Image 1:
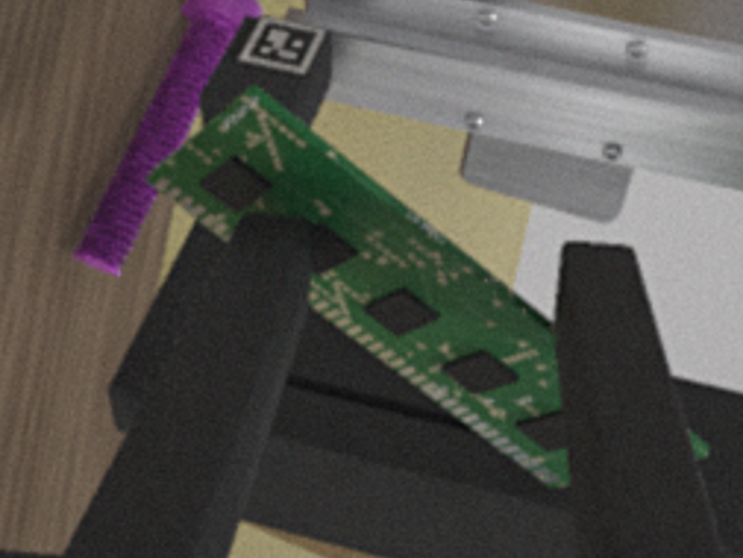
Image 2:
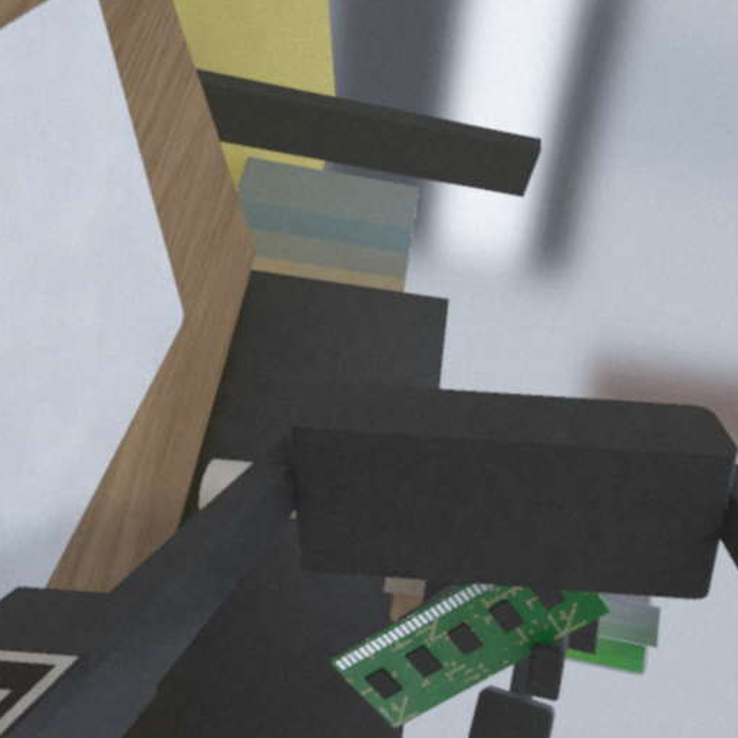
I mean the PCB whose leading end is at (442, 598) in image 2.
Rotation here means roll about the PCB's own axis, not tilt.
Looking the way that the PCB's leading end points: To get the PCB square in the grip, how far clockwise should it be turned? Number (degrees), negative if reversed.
-21

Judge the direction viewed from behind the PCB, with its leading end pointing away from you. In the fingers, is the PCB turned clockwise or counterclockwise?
Clockwise

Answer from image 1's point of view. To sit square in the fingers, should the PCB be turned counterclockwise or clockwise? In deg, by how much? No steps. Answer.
Counterclockwise, 21 degrees

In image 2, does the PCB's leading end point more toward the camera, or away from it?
Toward

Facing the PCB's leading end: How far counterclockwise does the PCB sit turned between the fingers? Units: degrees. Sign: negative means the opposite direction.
21
